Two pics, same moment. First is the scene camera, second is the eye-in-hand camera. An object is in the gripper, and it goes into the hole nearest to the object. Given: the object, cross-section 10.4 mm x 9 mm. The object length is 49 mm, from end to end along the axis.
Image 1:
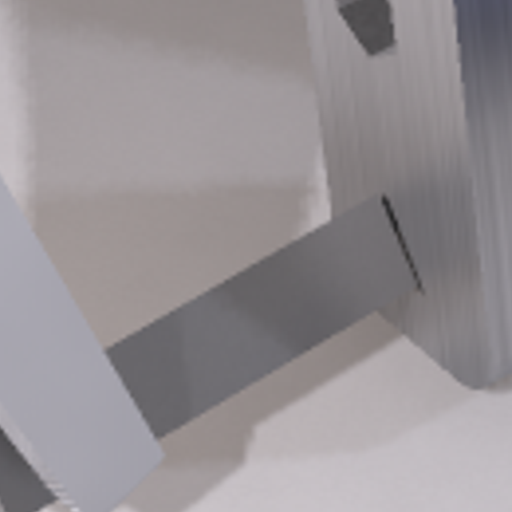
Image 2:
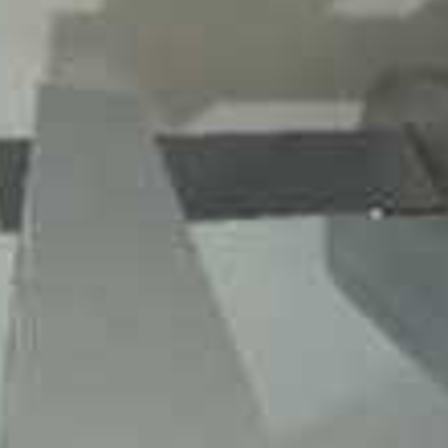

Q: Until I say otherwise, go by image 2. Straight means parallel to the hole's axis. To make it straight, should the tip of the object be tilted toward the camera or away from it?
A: The tip should be tilted 2° away from the camera.
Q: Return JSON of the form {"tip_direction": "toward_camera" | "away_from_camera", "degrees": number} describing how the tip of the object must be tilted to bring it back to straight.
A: {"tip_direction": "away_from_camera", "degrees": 2}
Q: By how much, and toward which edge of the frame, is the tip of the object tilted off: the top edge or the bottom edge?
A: 5° toward the top edge
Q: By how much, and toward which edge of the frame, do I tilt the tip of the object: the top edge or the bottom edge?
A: 5° toward the bottom edge
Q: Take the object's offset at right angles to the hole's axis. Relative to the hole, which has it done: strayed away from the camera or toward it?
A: toward
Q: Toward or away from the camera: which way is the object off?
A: Toward the camera
